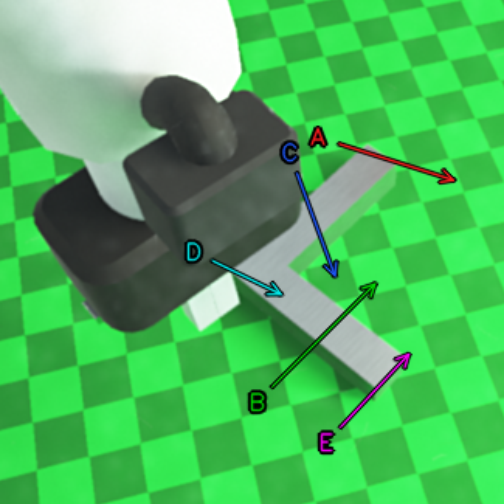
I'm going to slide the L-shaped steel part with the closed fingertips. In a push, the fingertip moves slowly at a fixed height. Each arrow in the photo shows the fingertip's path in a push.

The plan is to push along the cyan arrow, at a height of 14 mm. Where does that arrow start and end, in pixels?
From [212, 260] to [280, 294]

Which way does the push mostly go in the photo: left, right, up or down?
right

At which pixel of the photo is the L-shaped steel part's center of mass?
[321, 267]

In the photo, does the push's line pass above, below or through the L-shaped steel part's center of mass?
Below it

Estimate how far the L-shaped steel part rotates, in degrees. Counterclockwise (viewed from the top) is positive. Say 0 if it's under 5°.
20
